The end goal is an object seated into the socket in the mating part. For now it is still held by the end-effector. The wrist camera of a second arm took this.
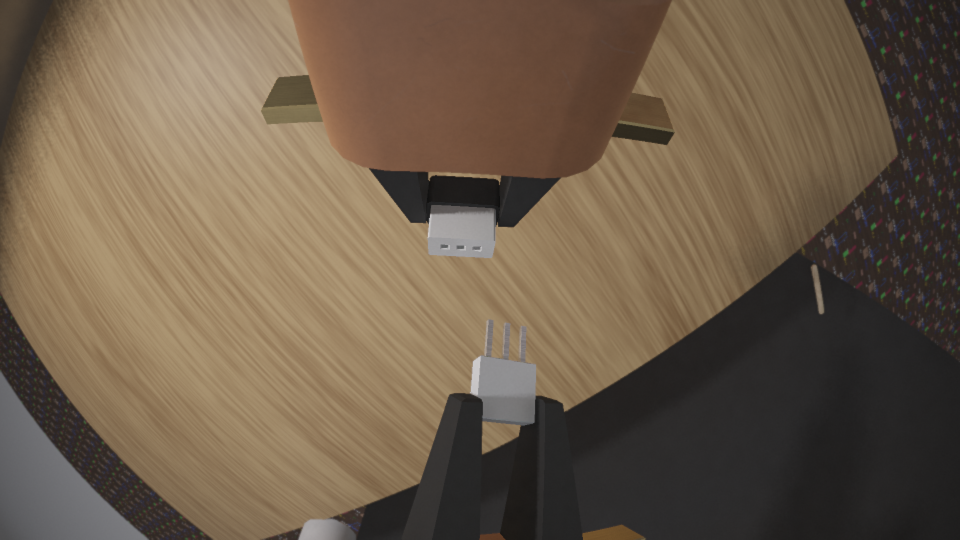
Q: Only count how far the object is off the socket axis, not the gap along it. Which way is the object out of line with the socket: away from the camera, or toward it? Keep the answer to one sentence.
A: It is out of line toward the camera.
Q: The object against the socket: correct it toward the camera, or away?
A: away
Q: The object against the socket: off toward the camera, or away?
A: toward the camera
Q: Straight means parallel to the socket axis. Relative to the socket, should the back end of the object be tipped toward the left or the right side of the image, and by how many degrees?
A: Toward the right side, 3 degrees
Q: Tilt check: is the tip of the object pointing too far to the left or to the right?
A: right
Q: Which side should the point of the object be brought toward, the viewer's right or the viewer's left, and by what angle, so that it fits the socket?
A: The viewer's left, 3°
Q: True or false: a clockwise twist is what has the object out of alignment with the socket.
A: True
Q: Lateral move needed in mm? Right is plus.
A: -14.0 mm
